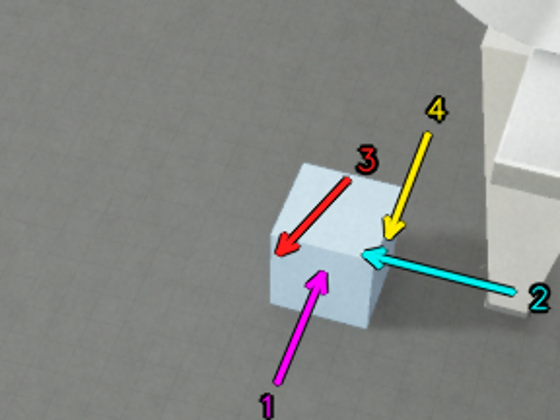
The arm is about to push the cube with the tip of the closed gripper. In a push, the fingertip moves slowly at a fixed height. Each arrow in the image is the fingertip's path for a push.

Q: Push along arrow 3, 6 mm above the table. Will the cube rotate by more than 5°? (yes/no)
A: yes
